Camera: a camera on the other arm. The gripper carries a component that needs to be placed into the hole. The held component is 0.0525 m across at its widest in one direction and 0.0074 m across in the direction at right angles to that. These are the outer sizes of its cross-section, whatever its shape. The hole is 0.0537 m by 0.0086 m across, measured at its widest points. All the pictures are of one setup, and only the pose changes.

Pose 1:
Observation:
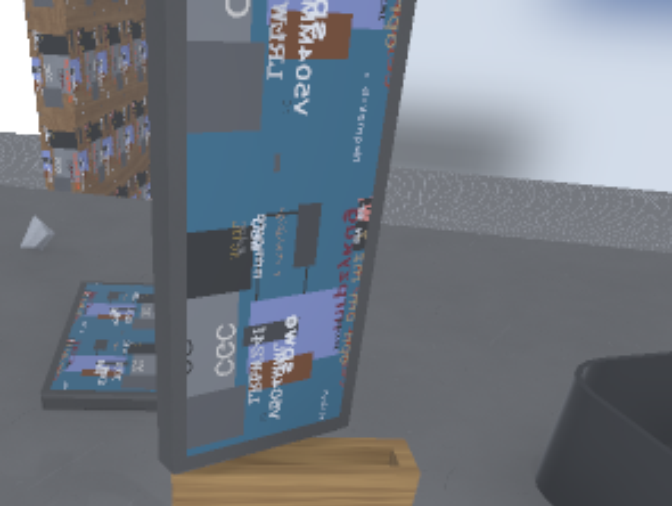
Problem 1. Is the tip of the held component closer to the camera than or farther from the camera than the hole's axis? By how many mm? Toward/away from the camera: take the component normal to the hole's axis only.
Closer, 1.2 mm
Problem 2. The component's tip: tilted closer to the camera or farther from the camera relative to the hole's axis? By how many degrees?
Closer, 2 degrees
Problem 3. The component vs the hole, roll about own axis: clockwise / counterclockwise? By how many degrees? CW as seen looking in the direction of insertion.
Counterclockwise, 28 degrees
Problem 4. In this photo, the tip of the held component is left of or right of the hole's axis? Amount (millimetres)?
Left, 9.4 mm
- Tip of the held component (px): (258, 446)
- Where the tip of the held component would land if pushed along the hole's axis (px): (257, 455)

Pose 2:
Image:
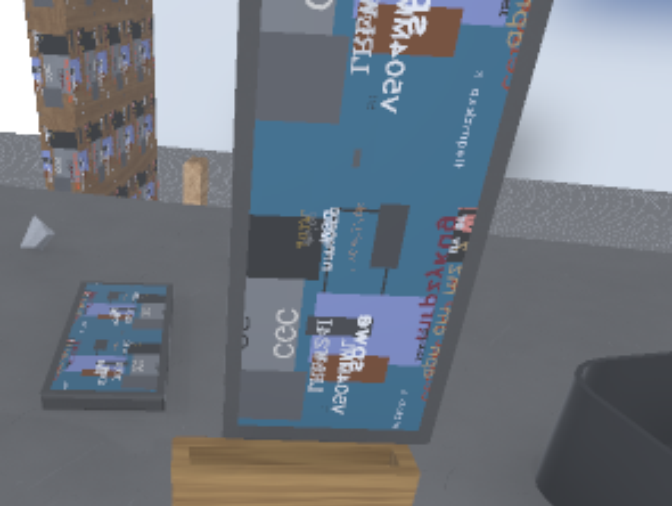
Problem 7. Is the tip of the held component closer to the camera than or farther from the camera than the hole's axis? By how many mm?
Farther, 3.6 mm
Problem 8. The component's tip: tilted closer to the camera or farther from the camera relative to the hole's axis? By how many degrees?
Farther, 2 degrees
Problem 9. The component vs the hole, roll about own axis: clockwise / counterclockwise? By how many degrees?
Clockwise, 2 degrees
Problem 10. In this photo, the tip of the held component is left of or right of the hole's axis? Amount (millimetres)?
Right, 7.1 mm
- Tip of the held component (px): (324, 436)
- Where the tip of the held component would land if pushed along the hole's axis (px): (322, 451)

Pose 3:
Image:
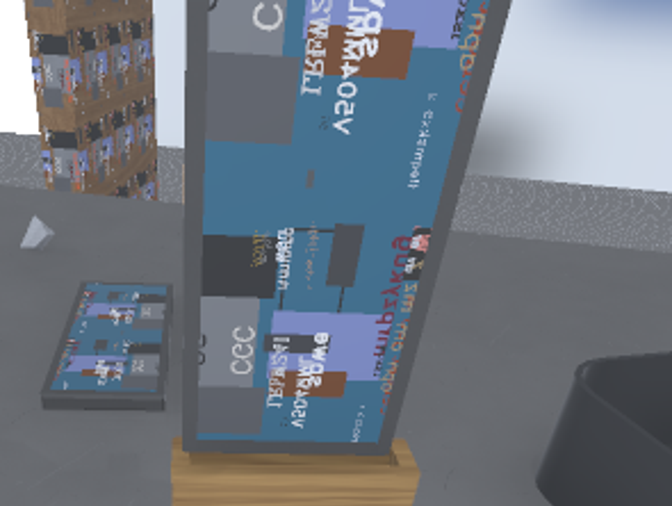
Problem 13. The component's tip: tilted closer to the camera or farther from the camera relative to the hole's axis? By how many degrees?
Farther, 4 degrees
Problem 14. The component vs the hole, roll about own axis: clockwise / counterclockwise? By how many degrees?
0 degrees
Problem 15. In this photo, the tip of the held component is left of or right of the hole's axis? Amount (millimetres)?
Left, 2.6 mm
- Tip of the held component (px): (284, 448)
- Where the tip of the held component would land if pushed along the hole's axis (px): (283, 455)

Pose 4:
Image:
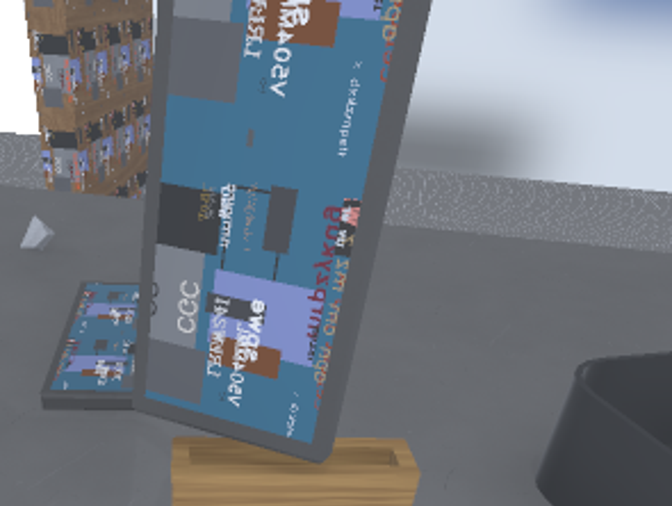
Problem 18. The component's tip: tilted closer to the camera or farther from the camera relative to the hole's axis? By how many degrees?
Closer, 11 degrees
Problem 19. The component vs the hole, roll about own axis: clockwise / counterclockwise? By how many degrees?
Clockwise, 27 degrees
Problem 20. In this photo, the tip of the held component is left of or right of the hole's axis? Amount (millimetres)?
Left, 17.1 mm
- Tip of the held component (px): (228, 434)
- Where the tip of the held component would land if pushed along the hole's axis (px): (227, 451)

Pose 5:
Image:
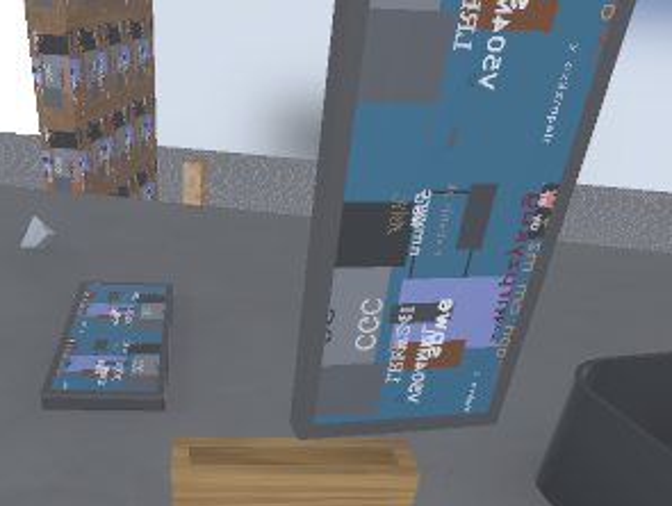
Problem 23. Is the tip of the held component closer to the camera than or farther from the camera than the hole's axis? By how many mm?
Farther, 6.3 mm
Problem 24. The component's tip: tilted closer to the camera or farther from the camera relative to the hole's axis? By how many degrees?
0 degrees
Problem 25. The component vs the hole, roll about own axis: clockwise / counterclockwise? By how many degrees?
Counterclockwise, 8 degrees
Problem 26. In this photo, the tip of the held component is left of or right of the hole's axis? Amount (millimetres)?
Right, 23.7 mm
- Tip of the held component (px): (393, 427)
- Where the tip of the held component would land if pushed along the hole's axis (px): (386, 456)

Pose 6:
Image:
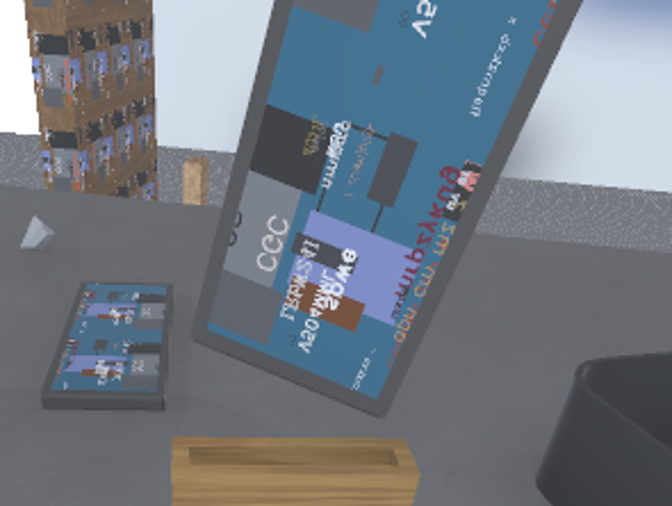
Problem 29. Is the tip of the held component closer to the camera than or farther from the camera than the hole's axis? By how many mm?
Farther, 9.2 mm
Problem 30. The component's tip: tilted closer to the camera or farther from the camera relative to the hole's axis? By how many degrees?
Closer, 2 degrees
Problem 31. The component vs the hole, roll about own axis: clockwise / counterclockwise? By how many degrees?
Clockwise, 22 degrees
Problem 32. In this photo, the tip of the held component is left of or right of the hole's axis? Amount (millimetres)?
Left, 3.6 mm
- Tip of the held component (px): (288, 376)
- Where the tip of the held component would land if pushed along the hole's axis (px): (282, 436)

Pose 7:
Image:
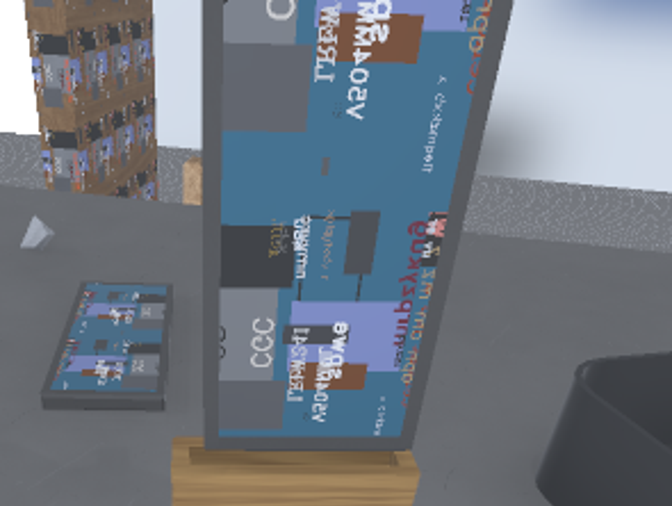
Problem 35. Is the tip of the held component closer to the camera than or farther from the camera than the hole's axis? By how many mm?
Farther, 0.6 mm
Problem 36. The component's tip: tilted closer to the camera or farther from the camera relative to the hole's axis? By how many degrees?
Farther, 1 degree
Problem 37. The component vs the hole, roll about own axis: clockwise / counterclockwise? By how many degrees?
Clockwise, 1 degree
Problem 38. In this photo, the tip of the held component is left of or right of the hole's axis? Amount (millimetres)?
Right, 2.9 mm
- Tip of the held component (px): (306, 445)
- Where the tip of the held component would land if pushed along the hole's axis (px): (304, 455)

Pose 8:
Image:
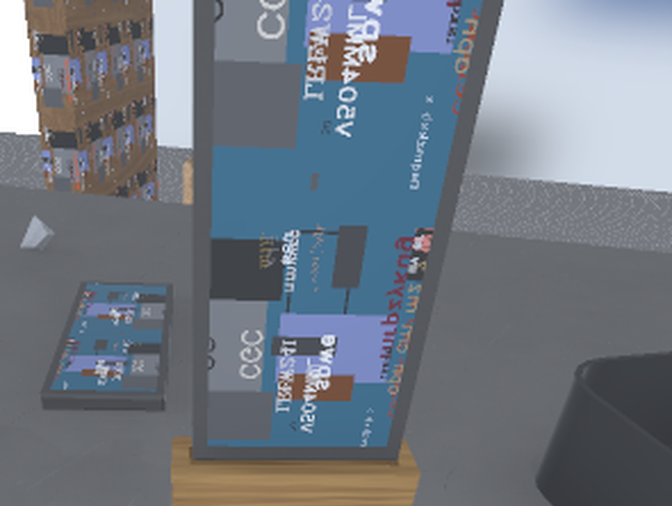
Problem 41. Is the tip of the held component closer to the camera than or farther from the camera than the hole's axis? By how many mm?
0.0 mm
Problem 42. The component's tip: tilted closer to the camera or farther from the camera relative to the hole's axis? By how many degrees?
0 degrees
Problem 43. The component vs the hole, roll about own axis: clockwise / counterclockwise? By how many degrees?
0 degrees
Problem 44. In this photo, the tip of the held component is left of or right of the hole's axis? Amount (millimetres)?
0.0 mm
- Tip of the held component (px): (293, 455)
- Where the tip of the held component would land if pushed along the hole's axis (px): (293, 455)
